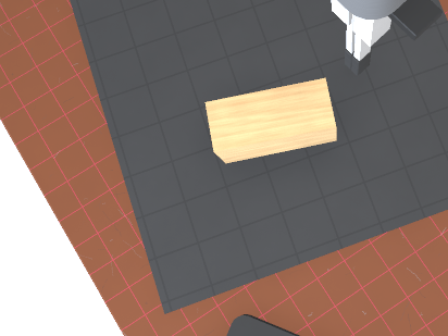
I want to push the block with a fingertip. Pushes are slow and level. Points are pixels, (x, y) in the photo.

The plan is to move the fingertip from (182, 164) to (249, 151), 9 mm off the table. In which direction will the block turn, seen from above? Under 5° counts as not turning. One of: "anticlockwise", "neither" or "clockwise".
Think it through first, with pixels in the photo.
In the photo, it goes mostly right.
The center of mass is at (273, 122). Projected to the push's height, it's at (275, 126).
The push's line passes below the center of mass.
Pushing right, below the center of mass, turns it counterclockwise.
Answer: anticlockwise
